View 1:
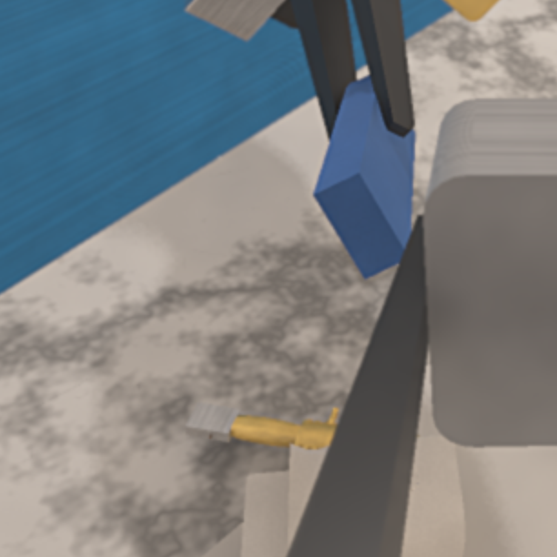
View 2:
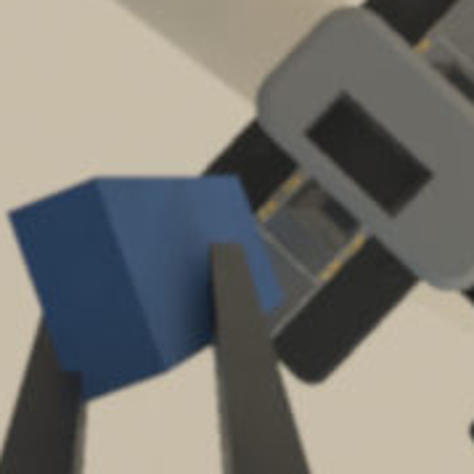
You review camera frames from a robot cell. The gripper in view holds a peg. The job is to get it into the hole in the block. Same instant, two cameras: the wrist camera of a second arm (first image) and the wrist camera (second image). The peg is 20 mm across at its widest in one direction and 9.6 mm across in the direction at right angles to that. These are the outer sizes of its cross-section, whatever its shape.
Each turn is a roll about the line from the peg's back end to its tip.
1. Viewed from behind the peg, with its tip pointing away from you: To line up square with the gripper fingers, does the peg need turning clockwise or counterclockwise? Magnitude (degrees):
clockwise, 20.8°
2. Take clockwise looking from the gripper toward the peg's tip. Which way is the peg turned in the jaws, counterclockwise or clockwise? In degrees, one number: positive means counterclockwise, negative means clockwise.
+20.8
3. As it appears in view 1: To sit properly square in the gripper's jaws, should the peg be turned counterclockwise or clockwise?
counterclockwise
